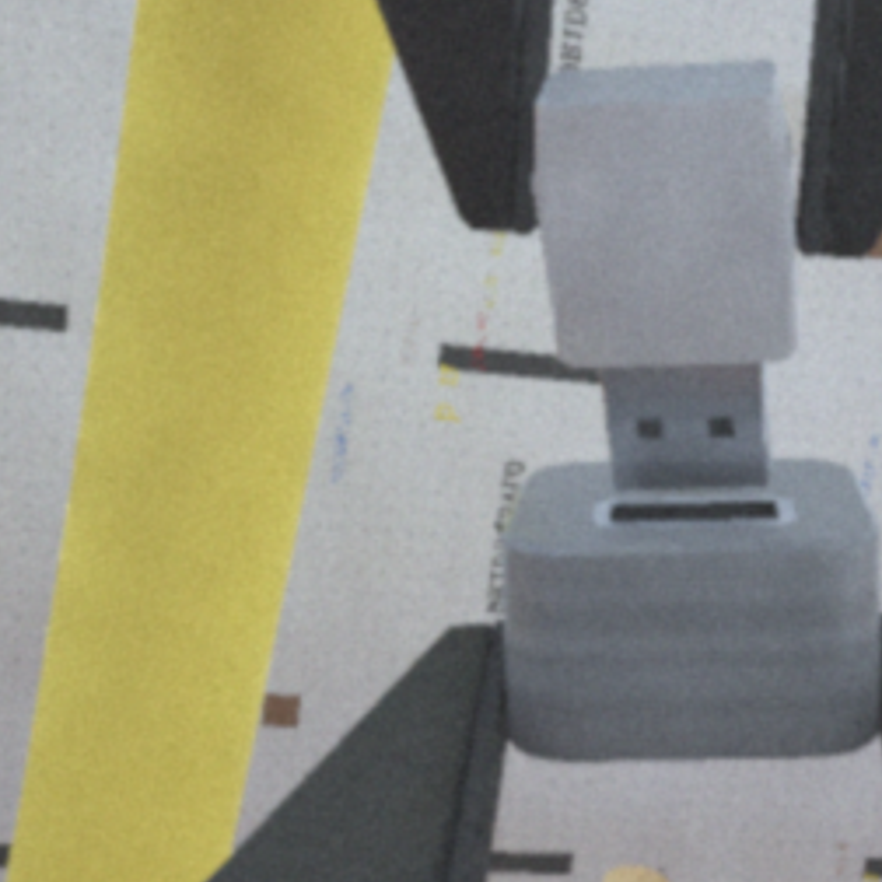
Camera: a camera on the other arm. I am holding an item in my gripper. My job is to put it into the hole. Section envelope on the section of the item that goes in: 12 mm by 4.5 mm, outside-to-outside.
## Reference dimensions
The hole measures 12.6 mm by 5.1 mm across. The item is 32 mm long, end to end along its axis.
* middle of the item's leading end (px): [693, 474]
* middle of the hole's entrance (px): [694, 511]
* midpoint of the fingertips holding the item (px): [666, 241]
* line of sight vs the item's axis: 55°
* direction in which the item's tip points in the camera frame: [0.08, 0.86, 0.50]
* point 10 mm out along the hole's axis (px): [691, 380]
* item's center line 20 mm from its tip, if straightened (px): [688, 215]
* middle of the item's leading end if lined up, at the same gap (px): [693, 487]
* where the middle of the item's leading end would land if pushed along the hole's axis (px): [693, 497]
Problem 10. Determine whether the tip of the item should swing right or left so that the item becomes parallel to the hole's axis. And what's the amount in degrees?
3° left
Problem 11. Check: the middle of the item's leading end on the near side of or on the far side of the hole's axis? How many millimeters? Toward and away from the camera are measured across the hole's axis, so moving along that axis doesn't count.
3.9 mm to the far side
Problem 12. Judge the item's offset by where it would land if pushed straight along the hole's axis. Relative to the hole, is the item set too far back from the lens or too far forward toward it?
Too far back from the lens, 3.9 mm.
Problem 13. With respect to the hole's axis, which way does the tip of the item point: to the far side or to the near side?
far side
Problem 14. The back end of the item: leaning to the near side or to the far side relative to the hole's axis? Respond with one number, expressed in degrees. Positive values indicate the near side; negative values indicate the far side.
20
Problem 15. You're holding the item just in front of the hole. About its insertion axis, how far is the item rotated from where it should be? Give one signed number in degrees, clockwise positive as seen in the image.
+5°
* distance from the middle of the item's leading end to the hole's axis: 3.9 mm
